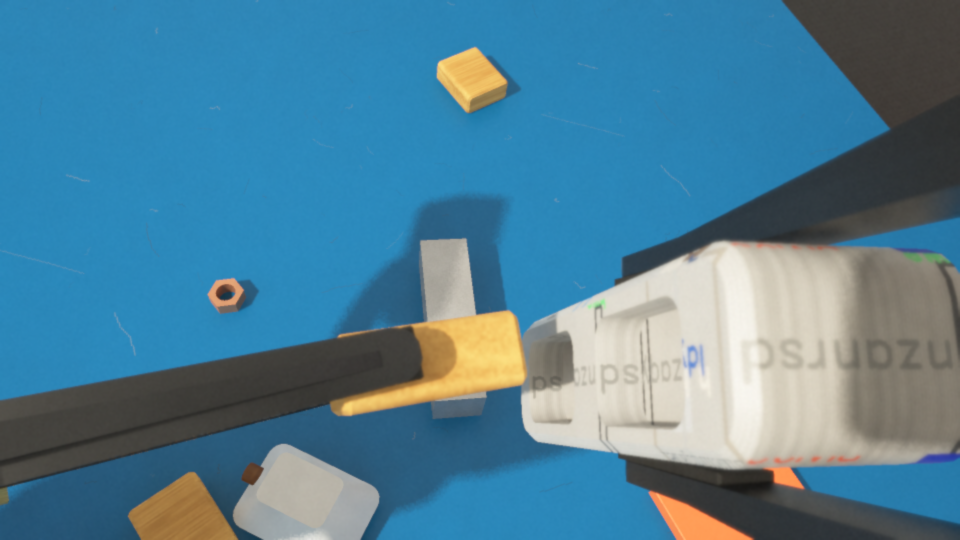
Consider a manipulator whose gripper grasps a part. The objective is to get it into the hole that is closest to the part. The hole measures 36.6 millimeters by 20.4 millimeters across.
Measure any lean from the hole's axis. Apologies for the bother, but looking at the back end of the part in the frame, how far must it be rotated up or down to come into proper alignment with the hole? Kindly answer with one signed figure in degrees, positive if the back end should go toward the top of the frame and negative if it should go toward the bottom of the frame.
+9°
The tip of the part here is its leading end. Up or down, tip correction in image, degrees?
Down 9°
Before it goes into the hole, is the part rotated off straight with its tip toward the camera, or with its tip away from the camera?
It's rotated with its tip away from the camera.
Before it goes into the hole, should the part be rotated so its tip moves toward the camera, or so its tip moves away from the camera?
It should be rotated so its tip moves toward the camera.
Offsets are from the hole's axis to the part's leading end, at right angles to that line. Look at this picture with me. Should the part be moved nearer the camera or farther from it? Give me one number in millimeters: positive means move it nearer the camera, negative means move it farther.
-3.9 mm
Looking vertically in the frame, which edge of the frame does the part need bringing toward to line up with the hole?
The bottom edge
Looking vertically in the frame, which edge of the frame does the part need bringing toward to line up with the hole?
The bottom edge
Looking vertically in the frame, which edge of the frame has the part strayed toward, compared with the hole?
The top edge
